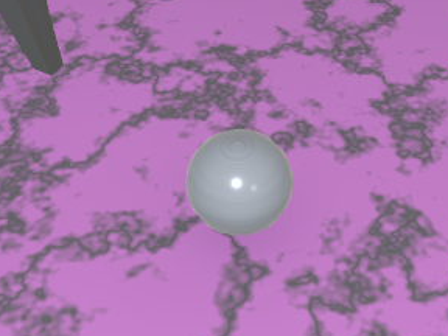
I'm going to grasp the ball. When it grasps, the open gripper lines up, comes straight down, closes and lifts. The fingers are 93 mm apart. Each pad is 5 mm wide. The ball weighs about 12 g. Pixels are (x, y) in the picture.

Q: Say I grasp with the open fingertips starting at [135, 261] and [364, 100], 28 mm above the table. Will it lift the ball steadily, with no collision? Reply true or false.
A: false
